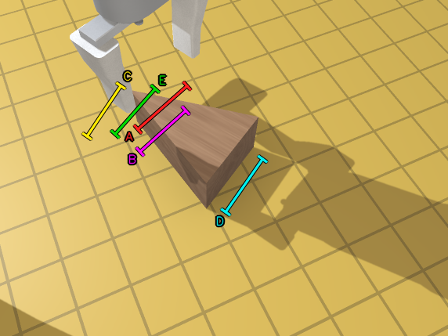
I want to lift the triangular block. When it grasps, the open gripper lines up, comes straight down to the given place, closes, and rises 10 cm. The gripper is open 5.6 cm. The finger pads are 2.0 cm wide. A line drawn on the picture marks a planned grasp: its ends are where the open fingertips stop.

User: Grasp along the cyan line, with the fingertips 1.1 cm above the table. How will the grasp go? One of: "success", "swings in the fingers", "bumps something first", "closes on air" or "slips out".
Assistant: closes on air
